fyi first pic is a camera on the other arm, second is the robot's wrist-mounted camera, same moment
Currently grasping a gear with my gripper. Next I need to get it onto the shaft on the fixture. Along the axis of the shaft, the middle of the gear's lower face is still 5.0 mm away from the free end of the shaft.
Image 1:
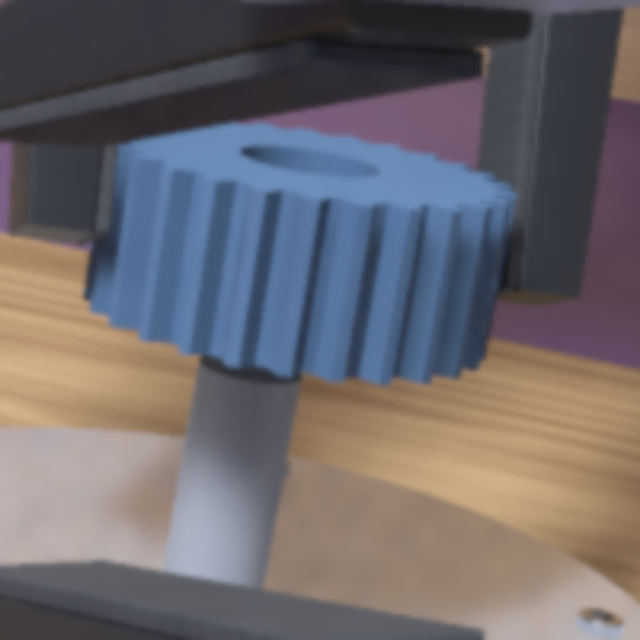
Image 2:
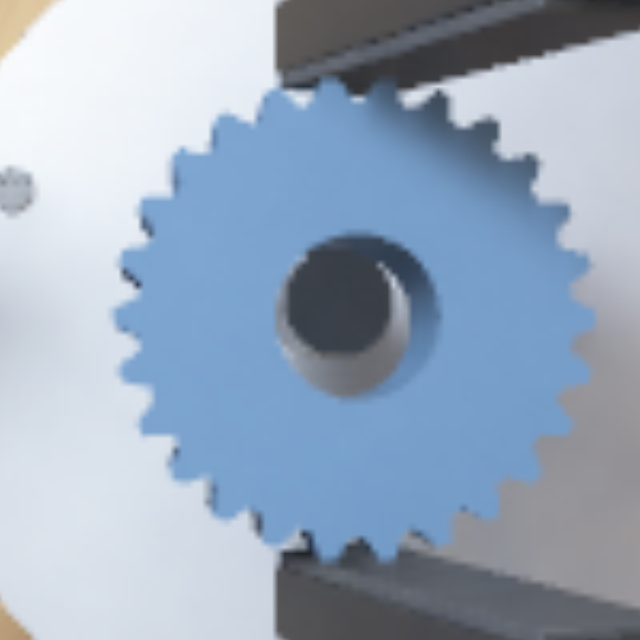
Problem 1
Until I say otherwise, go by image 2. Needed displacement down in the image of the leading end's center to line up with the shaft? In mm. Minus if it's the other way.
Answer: -2

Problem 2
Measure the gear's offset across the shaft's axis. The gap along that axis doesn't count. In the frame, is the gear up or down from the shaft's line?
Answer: It's down from the line in the frame.
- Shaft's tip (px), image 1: (250, 367)
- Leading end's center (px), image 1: (282, 323)
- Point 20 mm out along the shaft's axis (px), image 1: (285, 168)
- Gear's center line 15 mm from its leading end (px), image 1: (307, 172)
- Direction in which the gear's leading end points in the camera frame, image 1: [-0.13, 0.96, 0.26]
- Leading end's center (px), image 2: (336, 324)
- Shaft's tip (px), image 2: (339, 301)
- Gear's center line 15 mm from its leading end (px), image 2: (356, 317)
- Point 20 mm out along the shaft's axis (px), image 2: (365, 292)
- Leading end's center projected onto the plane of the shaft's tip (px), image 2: (331, 325)
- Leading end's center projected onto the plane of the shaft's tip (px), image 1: (273, 372)

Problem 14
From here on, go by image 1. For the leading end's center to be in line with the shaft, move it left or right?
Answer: Left
